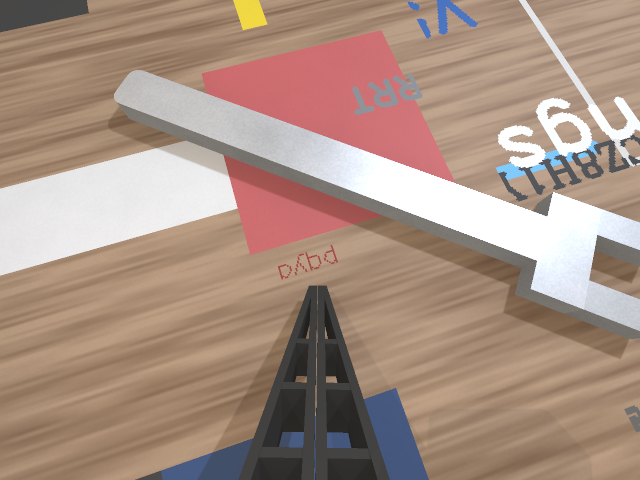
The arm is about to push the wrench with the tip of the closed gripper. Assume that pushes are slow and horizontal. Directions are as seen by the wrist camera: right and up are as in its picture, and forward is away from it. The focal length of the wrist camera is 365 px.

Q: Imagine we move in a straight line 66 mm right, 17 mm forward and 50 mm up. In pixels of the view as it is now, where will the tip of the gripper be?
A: [502, 148]

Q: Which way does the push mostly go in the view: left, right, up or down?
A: right

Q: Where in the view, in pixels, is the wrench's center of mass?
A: [389, 189]

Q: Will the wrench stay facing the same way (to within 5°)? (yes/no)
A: no
